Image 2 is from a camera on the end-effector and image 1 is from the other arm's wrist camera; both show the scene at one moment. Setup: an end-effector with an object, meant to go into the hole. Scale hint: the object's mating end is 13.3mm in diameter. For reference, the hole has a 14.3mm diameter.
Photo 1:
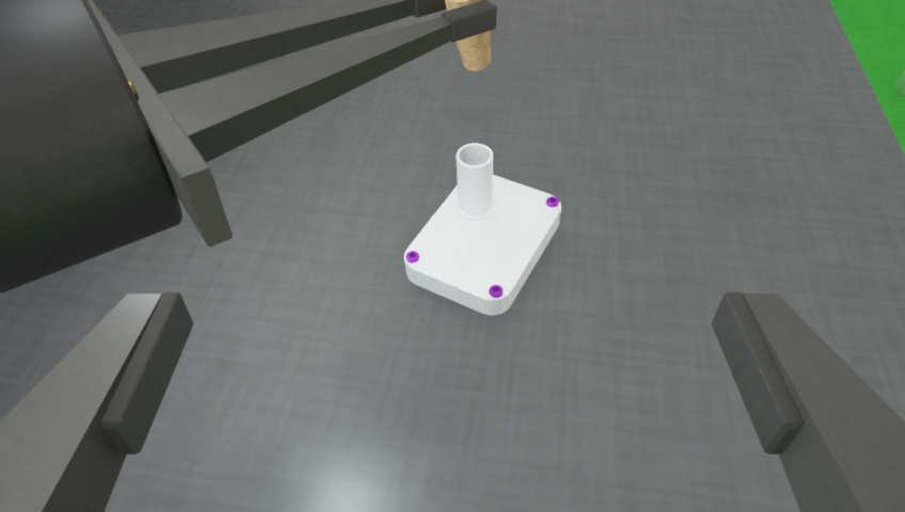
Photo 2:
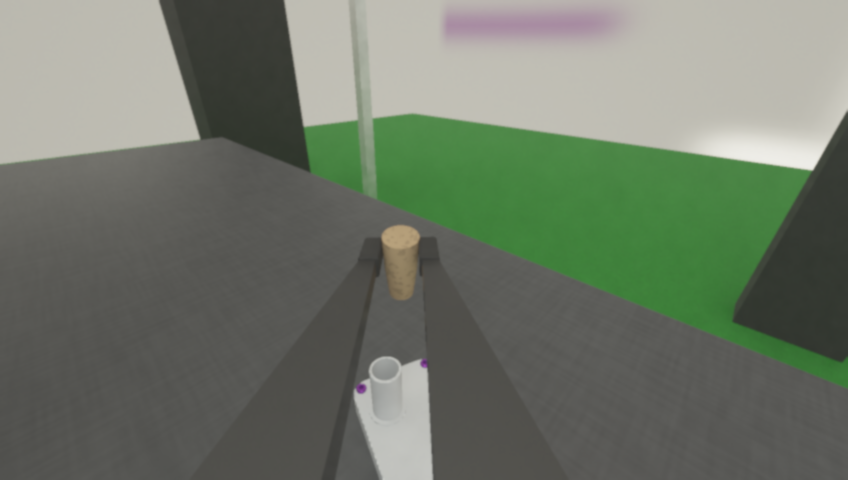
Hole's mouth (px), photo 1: (474, 154)
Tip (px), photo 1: (477, 61)
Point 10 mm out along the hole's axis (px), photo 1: (474, 137)
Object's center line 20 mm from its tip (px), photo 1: (468, 14)
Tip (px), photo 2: (401, 290)
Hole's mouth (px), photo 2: (385, 368)
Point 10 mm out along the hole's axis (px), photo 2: (384, 355)
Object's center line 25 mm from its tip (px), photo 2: (400, 246)
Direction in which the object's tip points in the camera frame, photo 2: [-0.03, 0.78, 0.63]
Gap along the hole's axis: 54.1 mm
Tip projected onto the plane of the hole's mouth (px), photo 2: (403, 377)
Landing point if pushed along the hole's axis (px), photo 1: (478, 170)

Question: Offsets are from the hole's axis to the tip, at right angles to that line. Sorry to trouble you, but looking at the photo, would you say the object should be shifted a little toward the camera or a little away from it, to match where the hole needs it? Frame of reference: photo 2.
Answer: away

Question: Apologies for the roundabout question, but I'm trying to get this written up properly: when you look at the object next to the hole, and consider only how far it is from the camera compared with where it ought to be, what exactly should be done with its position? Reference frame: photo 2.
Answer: Move it farther from the camera

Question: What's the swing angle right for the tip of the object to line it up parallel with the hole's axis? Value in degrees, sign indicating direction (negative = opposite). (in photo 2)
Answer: 0

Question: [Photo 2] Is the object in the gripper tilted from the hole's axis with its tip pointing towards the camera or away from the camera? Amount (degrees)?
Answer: Away, 11 degrees

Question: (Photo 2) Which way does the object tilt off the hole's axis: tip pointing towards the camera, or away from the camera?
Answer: Away

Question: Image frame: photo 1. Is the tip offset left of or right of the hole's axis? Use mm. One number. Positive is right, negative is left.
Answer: 1.6

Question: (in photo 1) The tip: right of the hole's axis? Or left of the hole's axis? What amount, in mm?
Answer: Right, 1.6 mm
